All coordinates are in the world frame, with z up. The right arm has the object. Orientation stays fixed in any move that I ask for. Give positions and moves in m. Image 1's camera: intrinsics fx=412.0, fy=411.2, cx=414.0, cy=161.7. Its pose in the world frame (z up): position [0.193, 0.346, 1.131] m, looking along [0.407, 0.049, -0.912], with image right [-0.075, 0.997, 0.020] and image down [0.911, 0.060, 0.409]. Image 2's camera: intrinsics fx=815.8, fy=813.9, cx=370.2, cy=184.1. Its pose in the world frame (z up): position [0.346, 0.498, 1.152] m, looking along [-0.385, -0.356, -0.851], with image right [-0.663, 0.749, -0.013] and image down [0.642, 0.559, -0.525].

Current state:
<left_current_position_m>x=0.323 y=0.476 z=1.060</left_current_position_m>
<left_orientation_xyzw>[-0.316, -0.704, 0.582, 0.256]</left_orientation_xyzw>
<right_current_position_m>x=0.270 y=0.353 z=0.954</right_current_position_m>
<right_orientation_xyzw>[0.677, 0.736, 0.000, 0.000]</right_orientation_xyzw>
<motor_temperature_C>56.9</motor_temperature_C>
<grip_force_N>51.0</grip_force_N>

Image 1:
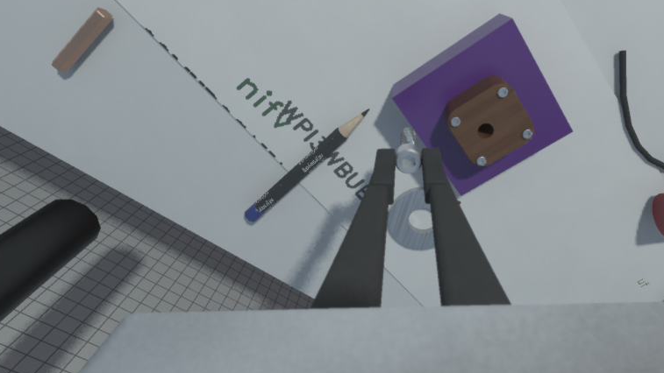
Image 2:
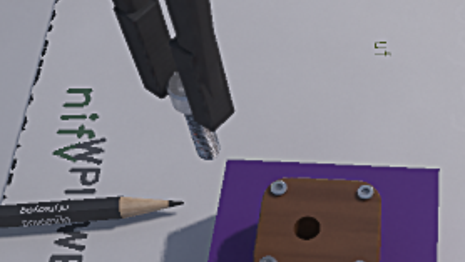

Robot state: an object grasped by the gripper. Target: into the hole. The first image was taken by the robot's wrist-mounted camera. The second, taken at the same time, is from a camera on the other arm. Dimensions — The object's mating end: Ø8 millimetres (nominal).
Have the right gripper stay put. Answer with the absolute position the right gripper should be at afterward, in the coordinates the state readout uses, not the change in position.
x=0.270 y=0.353 z=0.954
